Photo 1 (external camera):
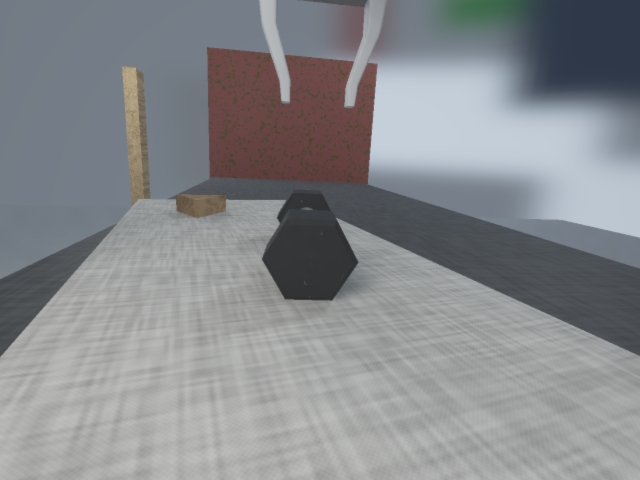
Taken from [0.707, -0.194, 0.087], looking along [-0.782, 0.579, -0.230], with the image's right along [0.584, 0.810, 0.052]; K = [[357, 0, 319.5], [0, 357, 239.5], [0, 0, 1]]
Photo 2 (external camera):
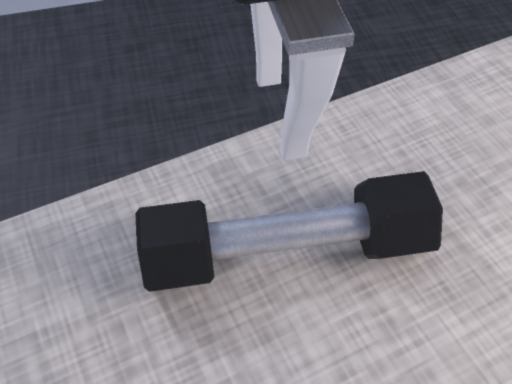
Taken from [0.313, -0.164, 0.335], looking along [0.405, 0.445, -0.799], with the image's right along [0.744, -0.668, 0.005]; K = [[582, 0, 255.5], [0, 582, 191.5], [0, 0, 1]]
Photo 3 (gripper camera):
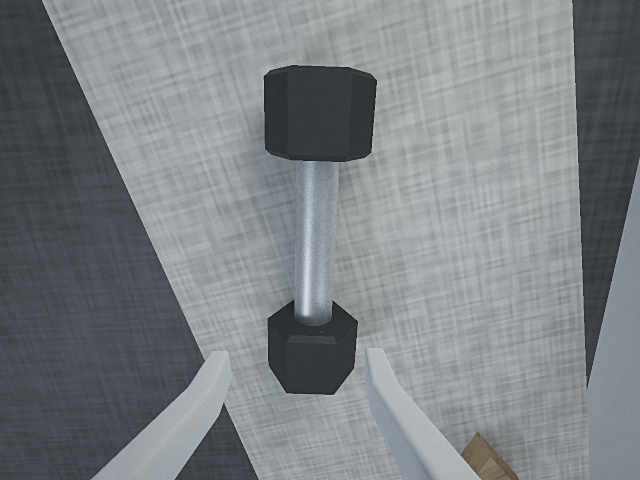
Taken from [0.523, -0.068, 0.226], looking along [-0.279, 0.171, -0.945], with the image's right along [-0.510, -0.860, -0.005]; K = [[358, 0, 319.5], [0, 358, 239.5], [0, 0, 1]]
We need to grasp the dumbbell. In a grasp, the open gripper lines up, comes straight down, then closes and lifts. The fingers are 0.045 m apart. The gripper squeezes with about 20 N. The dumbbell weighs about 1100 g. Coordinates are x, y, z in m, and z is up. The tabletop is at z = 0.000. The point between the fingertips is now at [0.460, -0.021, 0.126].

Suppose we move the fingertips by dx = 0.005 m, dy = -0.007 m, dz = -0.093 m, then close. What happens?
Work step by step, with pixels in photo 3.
Open fingertips: [275, 247] and [353, 246]
Their height above the table: 0.033 m
Way in: clear.
The fingers overlap it by 0.004 m from their tips.
They meet a corner or a slope.
That's too steep for friction to hold.
Answer: It slips out of the fingers as they lift.
